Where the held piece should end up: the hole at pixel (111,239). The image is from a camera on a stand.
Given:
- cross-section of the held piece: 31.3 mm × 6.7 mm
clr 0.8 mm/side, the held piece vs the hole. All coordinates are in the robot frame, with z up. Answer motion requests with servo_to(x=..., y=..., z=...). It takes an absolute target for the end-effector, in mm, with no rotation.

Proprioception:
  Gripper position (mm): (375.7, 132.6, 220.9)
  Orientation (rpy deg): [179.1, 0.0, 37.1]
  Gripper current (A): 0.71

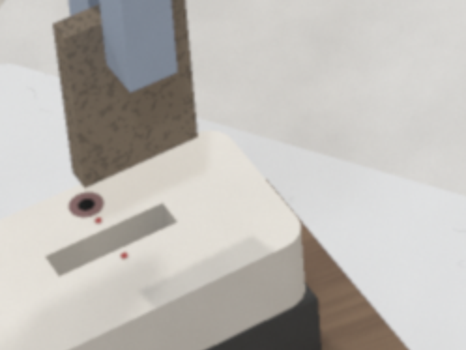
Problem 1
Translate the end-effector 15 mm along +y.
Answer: servo_to(x=375.7, y=147.6, z=220.9)
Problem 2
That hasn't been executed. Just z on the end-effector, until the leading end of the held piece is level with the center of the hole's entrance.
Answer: servo_to(x=375.7, y=132.6, z=196.1)
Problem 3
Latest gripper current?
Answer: 0.71 A
